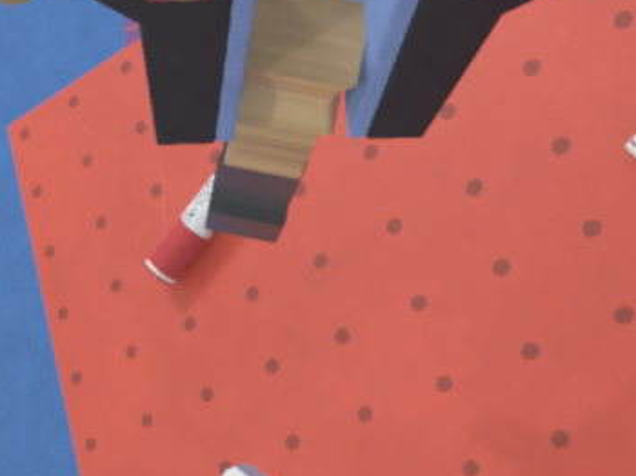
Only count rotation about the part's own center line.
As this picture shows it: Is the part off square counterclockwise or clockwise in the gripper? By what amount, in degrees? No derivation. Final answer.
clockwise, 13 deg

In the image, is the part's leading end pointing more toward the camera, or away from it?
away

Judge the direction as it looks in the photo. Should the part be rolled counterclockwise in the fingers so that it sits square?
yes

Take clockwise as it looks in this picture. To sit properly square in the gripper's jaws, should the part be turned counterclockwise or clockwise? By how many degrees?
counterclockwise, 13 deg
